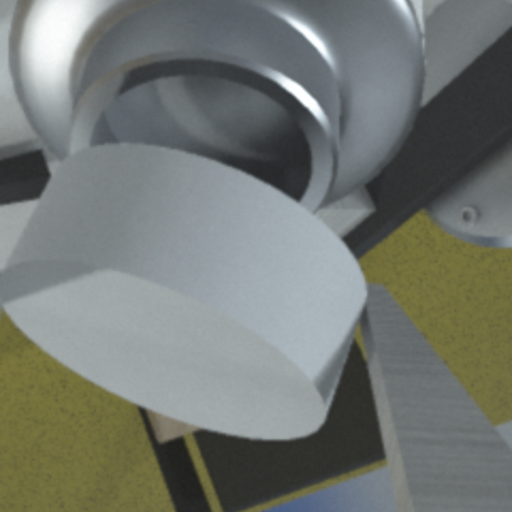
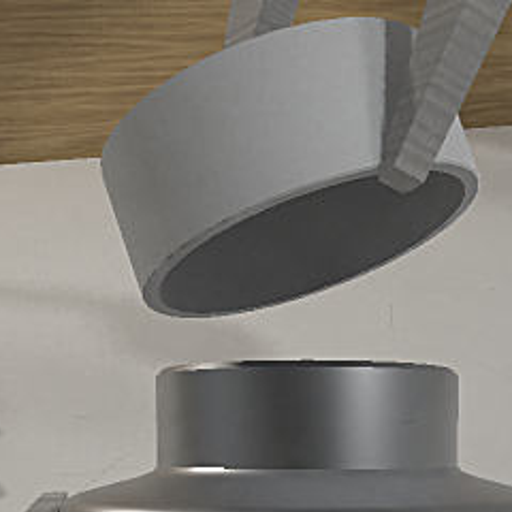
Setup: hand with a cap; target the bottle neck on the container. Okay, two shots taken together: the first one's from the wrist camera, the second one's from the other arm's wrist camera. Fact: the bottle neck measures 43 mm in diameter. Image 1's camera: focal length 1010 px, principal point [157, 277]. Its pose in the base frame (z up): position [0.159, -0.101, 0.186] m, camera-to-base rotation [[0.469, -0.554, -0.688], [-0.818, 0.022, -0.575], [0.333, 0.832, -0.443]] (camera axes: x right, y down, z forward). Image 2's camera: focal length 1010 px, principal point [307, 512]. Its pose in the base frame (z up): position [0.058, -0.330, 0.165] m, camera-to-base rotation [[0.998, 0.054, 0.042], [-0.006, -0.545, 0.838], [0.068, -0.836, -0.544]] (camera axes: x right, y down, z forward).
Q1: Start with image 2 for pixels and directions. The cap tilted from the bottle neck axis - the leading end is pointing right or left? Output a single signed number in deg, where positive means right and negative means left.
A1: 19
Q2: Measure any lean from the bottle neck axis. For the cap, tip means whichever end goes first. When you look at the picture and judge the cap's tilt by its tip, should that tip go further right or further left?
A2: The tip should go further left.
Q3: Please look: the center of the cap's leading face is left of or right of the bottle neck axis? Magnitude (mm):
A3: Right, 0.7 mm
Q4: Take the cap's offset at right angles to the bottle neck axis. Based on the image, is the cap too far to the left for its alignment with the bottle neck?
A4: No
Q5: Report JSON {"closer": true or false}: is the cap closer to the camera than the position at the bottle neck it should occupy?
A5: {"closer": true}
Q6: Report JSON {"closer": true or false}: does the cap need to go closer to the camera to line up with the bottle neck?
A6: {"closer": false}
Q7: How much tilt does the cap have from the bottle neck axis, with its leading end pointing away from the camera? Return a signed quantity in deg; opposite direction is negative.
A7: -7
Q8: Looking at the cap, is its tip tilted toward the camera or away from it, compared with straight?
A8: toward
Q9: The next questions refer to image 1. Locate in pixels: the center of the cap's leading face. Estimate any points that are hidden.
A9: [204, 248]
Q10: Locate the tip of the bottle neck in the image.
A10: [199, 164]
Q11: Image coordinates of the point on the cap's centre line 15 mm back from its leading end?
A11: [166, 335]
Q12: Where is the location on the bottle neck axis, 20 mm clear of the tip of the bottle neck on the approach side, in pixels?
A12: [185, 260]
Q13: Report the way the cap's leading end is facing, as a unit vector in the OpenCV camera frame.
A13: [0.38, -0.84, 0.40]
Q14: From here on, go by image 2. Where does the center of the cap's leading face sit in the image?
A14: [312, 249]
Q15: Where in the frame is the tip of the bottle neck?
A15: [307, 371]
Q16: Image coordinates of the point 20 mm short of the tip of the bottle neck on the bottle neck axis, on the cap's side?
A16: [307, 229]
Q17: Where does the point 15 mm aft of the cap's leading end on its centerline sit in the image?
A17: [278, 149]
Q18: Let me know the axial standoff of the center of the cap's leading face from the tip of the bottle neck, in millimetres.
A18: 16.7 mm
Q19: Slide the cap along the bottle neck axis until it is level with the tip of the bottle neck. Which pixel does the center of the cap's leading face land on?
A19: [312, 370]
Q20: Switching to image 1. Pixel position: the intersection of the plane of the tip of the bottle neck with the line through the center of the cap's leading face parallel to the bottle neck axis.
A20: [215, 168]
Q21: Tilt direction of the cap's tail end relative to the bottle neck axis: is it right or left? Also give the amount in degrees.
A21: Left, 14 deg
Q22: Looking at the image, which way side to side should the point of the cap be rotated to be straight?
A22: Left
